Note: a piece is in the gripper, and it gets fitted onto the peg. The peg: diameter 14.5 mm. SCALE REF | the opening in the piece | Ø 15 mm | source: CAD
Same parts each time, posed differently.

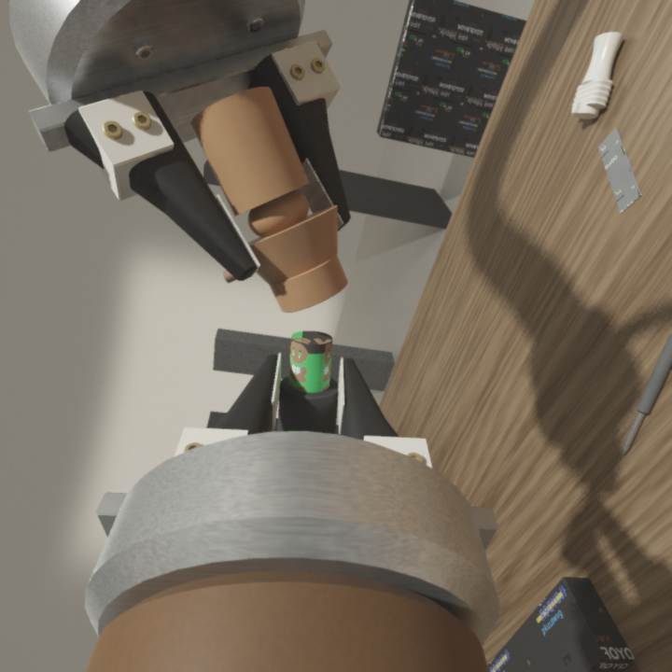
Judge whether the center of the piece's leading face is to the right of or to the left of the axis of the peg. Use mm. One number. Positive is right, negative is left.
+0.1

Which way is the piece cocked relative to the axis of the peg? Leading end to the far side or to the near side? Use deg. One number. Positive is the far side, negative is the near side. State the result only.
+1.0

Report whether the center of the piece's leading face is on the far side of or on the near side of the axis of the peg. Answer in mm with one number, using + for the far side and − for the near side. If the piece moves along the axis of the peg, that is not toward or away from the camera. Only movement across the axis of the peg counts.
+0.1

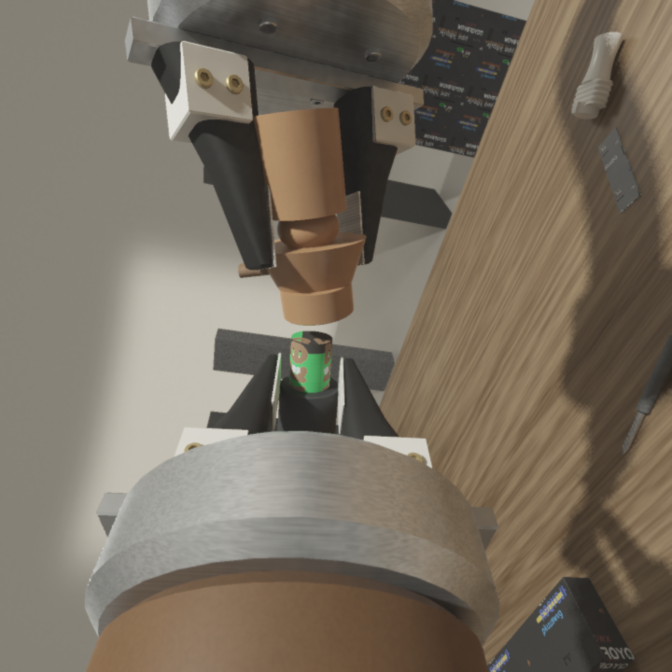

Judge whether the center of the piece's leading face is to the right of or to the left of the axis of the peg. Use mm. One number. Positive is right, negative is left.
+1.8

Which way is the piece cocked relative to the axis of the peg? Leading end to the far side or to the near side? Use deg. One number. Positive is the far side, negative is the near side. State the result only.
+5.6

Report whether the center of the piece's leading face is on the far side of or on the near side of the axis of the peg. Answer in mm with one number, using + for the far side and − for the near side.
+2.1

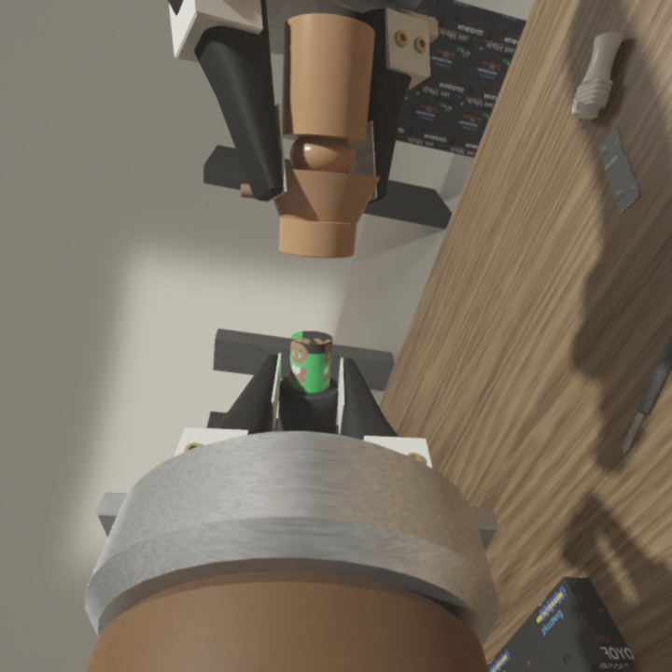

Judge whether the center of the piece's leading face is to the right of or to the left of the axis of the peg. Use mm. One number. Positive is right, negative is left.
0.0

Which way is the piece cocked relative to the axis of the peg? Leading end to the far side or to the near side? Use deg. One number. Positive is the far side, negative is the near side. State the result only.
0.0

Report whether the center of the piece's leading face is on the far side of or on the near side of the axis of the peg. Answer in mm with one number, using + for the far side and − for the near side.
0.0
